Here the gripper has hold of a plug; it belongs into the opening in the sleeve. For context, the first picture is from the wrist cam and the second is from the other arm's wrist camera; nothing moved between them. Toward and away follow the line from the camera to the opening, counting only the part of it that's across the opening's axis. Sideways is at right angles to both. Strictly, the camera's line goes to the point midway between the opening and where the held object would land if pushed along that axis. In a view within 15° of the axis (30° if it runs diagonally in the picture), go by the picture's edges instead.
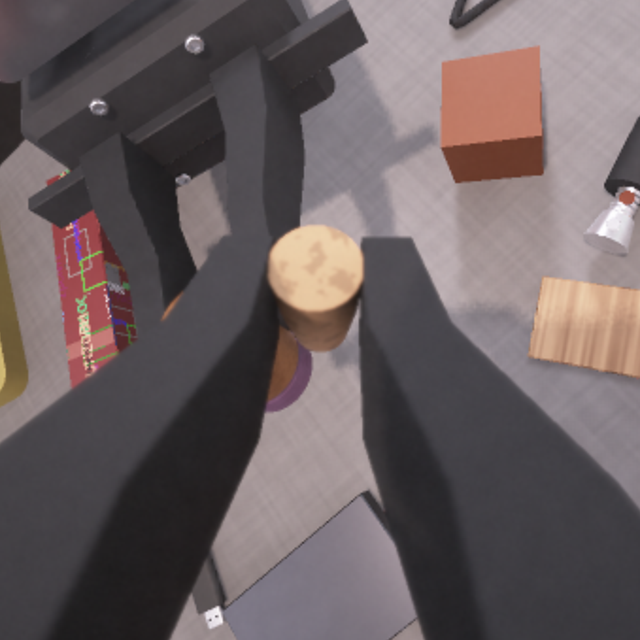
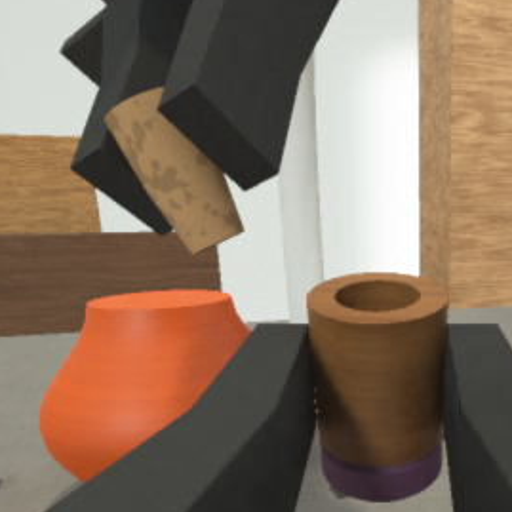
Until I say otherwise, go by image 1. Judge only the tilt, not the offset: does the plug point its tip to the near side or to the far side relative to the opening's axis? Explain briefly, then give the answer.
Tip at (321, 326)
20 mm back along its center line: (316, 278)
If it were straight, that would be at (262, 279)
The difference has a component of 36.4 px to the near side
At about 4.96 px/mm, that's 36.4 / 4.96 = 7.3 mm
Its tail end leans asin(7.3 / 20) = 21° that way, so its tip points to the far side
Answer: far side

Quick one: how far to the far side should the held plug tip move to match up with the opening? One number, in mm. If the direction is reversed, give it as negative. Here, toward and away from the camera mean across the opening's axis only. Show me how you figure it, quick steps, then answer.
Image 1: tip at (321, 326), opening at (197, 326)
Image 2: tip at (219, 242), opening at (377, 294)
Let g be the gap along the axis, d the offset away from image 1's camera, and s the offset downward in image 1
s ≈ -13.5 mm
In image 1 it looks -18.9 mm out along the axis: 0.72 g + 0.69 d + 0.05 s = -18.9
In image 2 it looks 9.8 mm out along the axis: 0.93 g - 0.3 d + 0.2 s = 9.8
Solving: g = 3.7 mm, d = -30.3 mm
Answer: 30.3

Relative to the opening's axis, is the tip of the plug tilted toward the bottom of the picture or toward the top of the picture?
down
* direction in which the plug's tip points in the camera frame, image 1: [-0.03, 0.40, 0.91]
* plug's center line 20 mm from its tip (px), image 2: (159, 130)
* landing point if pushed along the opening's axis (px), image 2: (222, 262)
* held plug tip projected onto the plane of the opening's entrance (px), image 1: (329, 333)

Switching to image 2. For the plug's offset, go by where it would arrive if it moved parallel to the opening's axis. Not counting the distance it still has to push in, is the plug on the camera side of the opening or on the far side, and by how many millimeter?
On the far side, 21.6 mm.

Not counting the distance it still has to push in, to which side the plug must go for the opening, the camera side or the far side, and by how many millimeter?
To the camera side, 21.6 mm.

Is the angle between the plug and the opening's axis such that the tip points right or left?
right

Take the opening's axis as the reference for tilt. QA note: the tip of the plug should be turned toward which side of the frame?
Left
